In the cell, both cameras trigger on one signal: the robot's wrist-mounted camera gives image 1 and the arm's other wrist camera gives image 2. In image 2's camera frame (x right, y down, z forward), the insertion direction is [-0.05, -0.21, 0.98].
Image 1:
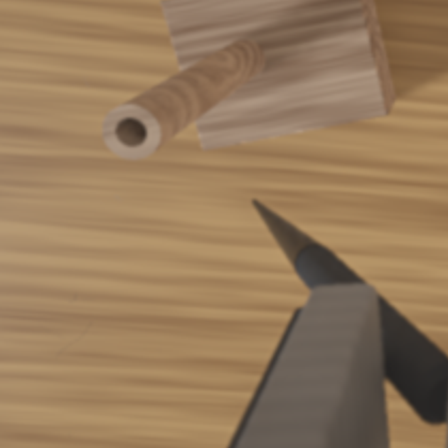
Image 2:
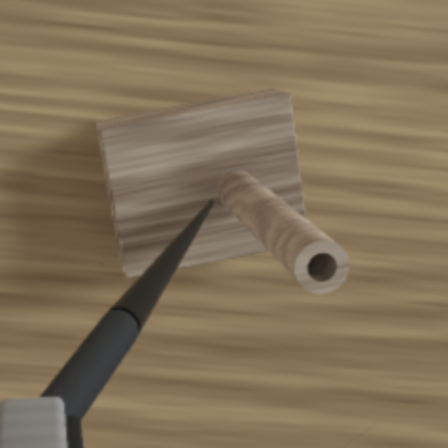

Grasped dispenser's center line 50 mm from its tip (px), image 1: (313, 261)
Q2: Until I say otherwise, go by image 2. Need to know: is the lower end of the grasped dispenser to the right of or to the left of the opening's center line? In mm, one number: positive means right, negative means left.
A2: -23.8
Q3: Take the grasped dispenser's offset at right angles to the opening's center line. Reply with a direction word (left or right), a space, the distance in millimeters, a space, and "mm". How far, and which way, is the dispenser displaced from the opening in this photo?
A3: left 23.8 mm
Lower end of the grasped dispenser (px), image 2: (212, 202)
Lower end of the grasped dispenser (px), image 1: (254, 201)
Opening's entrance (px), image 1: (131, 132)
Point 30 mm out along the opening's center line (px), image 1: (50, 185)
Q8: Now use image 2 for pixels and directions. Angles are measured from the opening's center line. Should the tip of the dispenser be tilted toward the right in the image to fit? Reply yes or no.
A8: no
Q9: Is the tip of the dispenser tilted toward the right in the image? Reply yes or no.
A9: yes
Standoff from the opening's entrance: 1.8 mm
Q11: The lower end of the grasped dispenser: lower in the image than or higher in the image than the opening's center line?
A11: Higher
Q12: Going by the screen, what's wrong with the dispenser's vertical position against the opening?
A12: It's high
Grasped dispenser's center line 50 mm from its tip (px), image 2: (123, 322)
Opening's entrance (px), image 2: (322, 267)
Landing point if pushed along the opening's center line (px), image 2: (210, 200)
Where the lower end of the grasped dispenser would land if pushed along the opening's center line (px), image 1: (256, 198)
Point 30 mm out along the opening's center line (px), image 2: (381, 321)
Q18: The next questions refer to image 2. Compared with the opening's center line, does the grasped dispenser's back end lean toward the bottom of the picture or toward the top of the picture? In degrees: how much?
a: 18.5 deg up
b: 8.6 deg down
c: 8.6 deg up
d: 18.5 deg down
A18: b
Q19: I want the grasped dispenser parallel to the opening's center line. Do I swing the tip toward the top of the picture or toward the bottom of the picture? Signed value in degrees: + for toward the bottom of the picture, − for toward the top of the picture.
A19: +8.6
